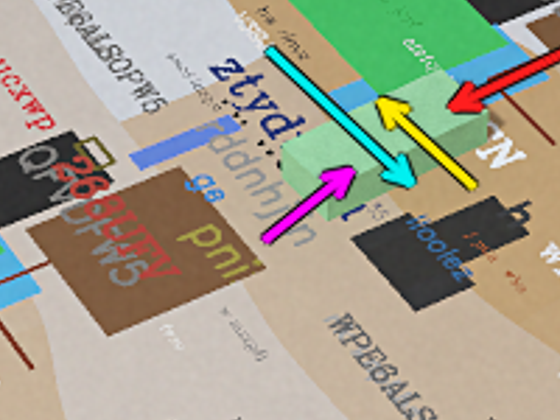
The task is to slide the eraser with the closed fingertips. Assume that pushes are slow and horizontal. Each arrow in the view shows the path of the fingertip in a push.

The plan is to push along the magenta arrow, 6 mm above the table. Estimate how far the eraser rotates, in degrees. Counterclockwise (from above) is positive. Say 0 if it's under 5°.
0
